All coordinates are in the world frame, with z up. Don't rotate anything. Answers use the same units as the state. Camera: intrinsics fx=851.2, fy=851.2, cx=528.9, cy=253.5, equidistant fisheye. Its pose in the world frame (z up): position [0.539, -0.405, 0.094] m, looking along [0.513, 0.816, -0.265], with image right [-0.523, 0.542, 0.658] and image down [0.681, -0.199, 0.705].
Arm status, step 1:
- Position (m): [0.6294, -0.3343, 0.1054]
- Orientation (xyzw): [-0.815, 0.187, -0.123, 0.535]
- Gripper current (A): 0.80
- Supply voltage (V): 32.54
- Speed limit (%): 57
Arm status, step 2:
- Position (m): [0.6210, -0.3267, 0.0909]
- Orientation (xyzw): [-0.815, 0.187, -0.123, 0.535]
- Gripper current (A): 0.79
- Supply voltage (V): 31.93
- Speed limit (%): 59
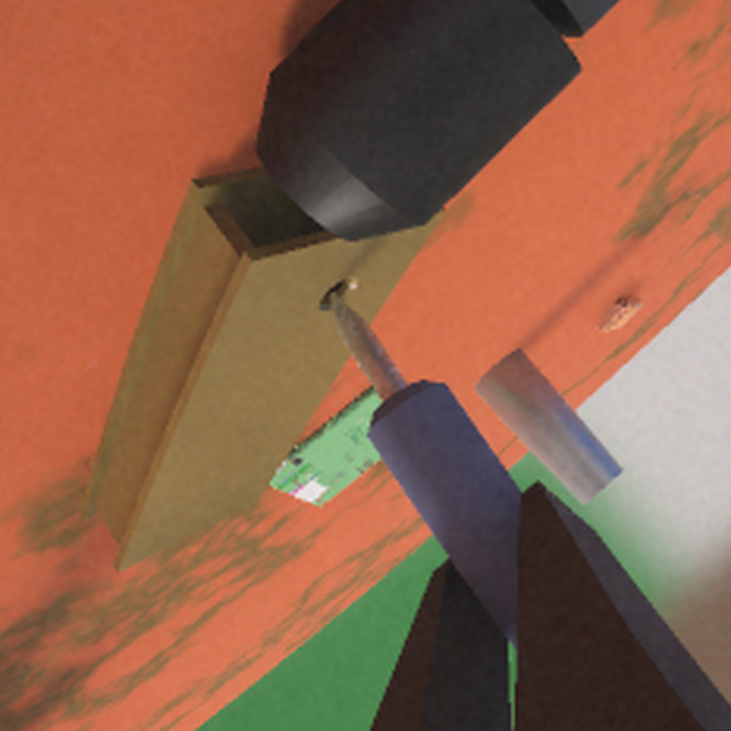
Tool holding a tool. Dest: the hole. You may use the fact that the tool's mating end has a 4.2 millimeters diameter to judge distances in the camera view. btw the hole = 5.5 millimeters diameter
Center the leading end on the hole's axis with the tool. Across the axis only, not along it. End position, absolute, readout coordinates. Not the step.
[0.6222, -0.3244, 0.0909]
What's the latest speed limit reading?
59%
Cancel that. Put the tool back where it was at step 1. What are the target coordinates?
[0.6294, -0.3343, 0.1054]
